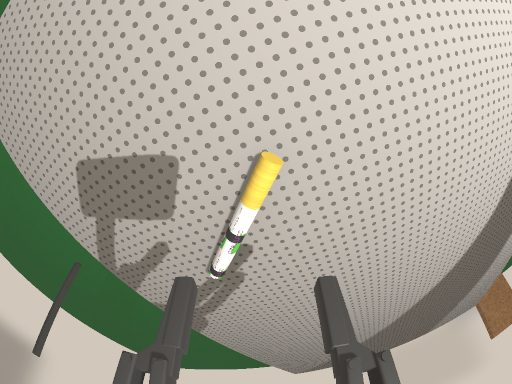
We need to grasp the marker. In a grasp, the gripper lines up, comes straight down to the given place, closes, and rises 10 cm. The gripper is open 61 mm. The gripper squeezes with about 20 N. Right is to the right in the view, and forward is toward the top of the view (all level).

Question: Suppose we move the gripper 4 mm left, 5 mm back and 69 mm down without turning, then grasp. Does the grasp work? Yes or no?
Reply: No

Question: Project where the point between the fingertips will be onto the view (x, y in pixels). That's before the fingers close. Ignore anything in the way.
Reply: (250, 207)
